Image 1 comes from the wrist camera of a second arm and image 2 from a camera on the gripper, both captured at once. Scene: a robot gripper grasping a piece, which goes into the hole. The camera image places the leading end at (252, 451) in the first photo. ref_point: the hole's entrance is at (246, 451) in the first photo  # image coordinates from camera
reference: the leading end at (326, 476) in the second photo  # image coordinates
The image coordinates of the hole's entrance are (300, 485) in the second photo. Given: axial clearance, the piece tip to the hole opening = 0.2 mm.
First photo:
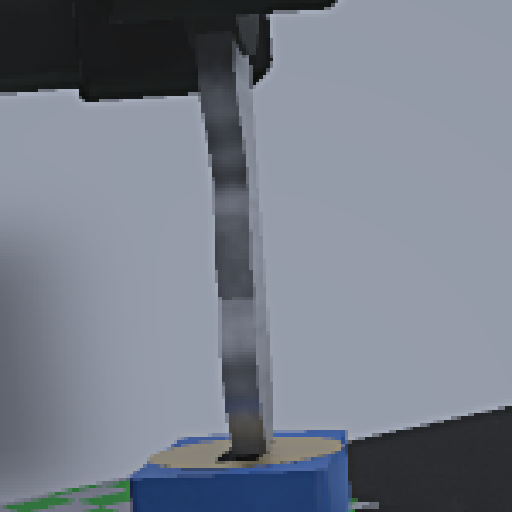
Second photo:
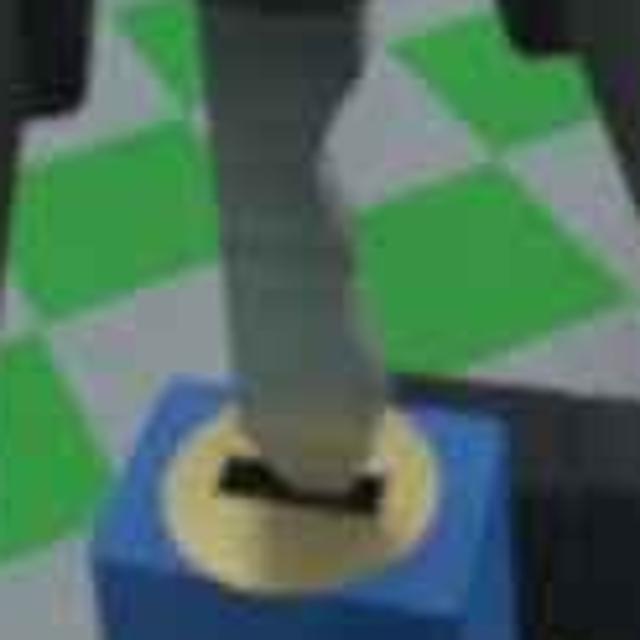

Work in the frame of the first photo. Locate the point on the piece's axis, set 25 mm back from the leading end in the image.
(226, 93)
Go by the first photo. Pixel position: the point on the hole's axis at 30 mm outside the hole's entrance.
(214, 24)
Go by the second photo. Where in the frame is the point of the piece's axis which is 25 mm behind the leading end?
(288, 44)
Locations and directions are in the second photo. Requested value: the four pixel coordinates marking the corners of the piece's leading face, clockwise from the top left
(309, 456), (354, 463), (344, 497), (297, 490)
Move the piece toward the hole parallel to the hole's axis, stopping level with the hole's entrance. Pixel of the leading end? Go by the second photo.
(326, 479)
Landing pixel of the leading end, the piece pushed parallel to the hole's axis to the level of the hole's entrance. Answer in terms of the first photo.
(253, 453)
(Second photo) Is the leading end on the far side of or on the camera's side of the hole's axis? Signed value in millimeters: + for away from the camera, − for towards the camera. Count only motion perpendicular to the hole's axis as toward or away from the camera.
0.3
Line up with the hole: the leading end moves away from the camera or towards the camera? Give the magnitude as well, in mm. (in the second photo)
Towards, 0.3 mm
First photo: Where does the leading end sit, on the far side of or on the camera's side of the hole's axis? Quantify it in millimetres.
Camera's side, 1.3 mm
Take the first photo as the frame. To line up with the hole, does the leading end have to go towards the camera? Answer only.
No
